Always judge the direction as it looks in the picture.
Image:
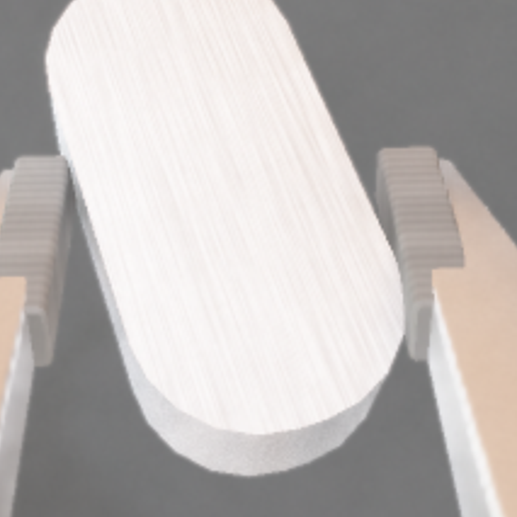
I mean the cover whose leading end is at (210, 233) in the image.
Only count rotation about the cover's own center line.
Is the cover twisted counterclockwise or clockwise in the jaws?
Counterclockwise
